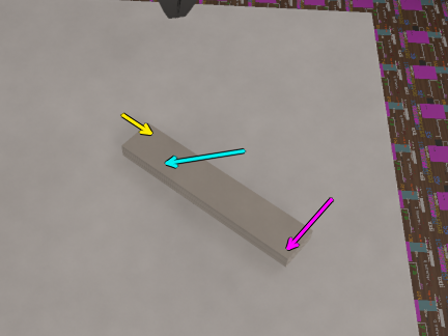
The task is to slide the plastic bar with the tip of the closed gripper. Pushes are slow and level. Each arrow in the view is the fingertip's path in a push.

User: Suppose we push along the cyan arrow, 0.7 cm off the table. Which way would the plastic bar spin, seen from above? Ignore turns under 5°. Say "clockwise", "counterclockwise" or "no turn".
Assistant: counterclockwise

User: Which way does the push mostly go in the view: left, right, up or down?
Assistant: left
